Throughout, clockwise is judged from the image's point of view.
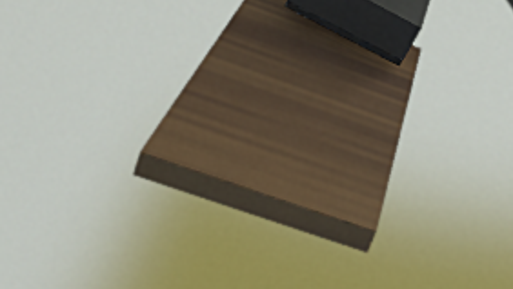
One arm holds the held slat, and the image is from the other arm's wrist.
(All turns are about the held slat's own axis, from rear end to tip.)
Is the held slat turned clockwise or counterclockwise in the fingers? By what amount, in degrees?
8° counterclockwise
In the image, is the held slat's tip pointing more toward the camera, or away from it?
toward
